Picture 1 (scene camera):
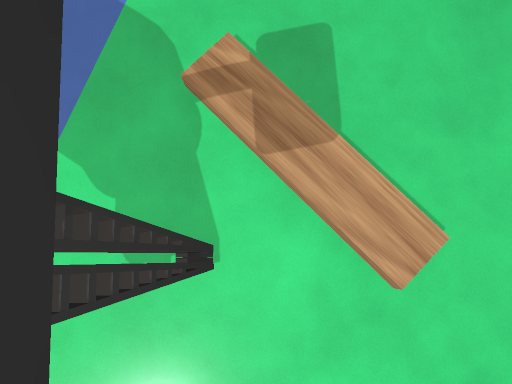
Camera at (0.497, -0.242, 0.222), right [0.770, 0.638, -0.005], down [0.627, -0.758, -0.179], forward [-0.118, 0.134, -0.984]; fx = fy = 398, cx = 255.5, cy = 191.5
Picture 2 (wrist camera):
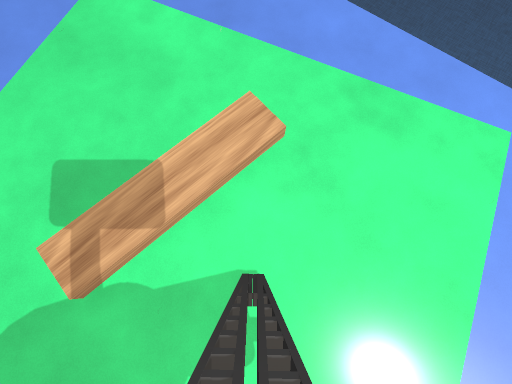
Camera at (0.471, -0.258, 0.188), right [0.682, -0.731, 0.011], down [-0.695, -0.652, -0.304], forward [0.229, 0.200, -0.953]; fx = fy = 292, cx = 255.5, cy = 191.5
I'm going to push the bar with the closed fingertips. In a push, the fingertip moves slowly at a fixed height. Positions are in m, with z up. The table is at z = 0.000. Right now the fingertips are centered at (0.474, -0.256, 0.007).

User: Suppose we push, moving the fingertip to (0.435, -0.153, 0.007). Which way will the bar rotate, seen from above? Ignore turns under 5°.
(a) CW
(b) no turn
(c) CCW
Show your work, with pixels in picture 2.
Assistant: The push goes from (252, 279) to (92, 210).
In picture 2, it goes mostly left.
The center of mass is at (172, 186).
The push's line passes below the center of mass.
Pushing left, below the center of mass, turns it clockwise.
Answer: a

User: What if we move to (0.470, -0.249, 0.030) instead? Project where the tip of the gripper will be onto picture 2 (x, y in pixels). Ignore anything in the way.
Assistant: (237, 275)

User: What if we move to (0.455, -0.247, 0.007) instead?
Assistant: (220, 293)

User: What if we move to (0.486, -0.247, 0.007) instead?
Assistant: (256, 253)
